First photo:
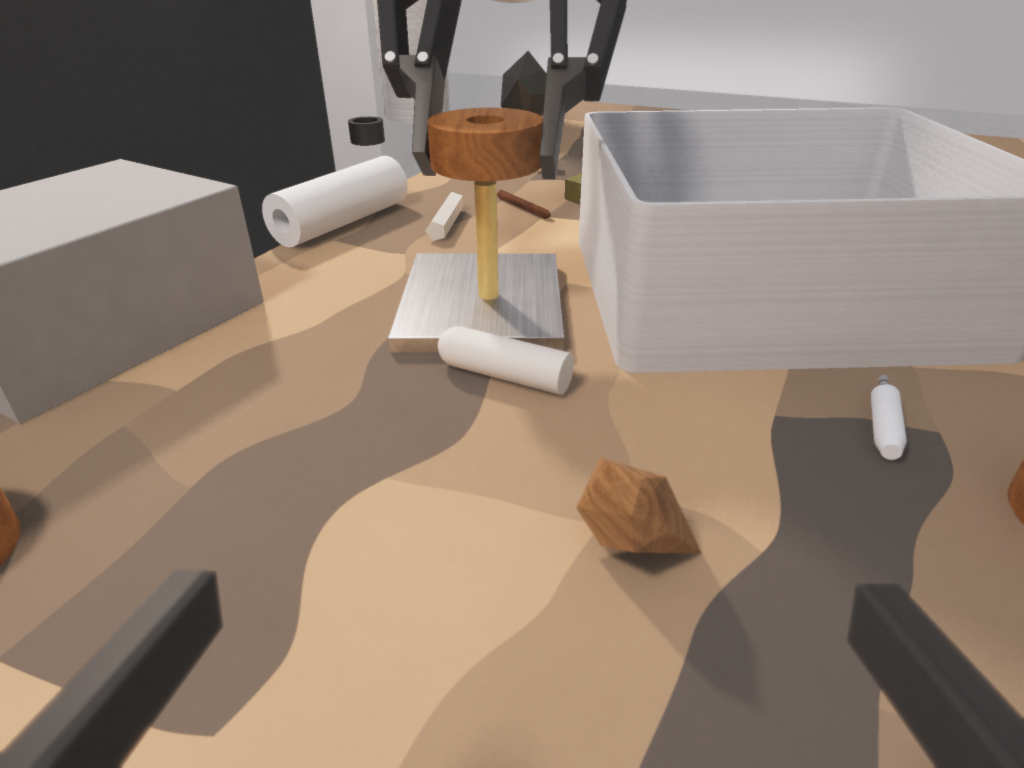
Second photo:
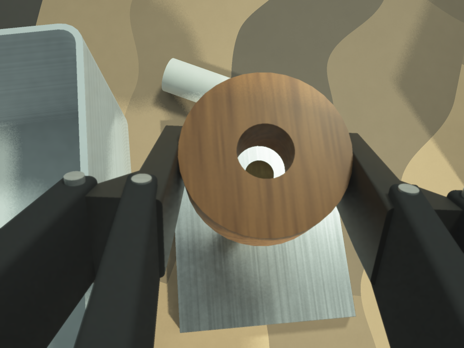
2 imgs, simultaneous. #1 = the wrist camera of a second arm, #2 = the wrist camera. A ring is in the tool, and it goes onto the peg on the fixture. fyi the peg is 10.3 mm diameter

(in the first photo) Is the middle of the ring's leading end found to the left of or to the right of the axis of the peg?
Right
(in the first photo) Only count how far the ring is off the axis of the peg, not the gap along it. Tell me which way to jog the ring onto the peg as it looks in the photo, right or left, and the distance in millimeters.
Left, 1 millimeter
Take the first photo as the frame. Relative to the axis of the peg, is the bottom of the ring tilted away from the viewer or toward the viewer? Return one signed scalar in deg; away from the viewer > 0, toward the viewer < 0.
0
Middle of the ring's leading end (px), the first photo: (486, 165)
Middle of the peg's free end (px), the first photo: (485, 182)
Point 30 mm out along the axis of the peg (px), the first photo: (483, 114)
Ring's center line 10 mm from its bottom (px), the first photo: (485, 142)
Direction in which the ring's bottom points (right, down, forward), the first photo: [0.01, 0.84, 0.55]
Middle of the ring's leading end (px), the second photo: (259, 170)
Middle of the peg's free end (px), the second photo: (259, 174)
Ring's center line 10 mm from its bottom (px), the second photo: (262, 160)
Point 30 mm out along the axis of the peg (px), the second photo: (268, 144)
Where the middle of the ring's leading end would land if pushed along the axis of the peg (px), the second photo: (257, 176)
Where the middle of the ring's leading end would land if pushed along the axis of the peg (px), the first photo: (486, 182)
